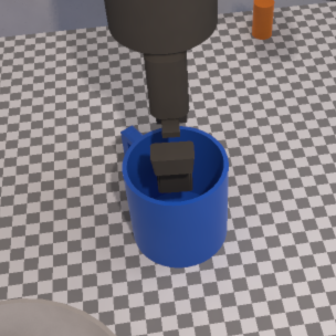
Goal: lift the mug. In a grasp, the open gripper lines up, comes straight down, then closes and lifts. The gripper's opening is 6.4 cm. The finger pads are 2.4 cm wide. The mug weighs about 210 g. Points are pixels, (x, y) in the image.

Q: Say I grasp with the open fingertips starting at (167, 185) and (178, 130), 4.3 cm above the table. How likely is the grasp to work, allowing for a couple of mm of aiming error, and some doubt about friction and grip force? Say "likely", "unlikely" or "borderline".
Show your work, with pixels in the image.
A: Way in: clear.
The fingers overlap it by 3.9 cm from their tips.
Width at the pads: 0.8 cm
Once gripped, the pads press on it about 10° from head-on.
Weight: about 210 g
Center of mass: (173, 198), 3.2 cm horizontally from the middle of where it's gripped
The pads can hold that.
Answer: likely
